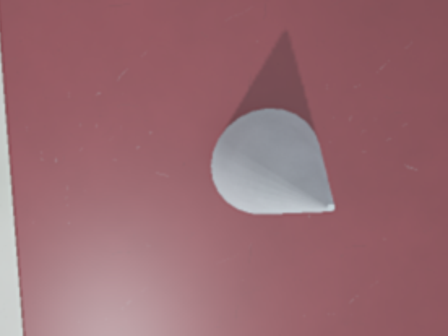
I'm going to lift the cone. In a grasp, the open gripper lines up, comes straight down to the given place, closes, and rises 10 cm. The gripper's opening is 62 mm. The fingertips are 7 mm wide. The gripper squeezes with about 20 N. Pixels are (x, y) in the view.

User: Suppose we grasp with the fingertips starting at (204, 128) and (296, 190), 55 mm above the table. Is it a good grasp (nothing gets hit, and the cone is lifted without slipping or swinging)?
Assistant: No
